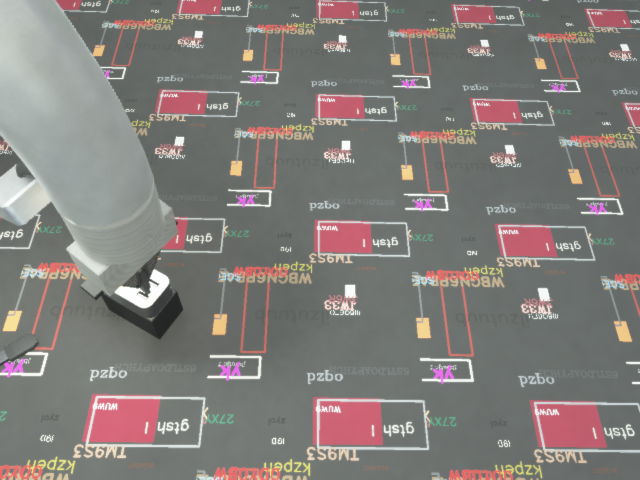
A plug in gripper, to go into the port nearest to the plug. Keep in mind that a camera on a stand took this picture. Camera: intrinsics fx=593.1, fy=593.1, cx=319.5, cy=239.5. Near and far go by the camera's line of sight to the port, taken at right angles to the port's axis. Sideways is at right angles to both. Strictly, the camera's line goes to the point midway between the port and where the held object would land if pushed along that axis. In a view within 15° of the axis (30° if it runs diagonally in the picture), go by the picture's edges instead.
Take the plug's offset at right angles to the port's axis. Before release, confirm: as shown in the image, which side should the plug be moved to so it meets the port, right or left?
Left
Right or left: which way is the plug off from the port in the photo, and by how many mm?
Right, 4 mm
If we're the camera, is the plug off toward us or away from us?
away from us
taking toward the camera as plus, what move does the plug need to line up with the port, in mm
+2 mm
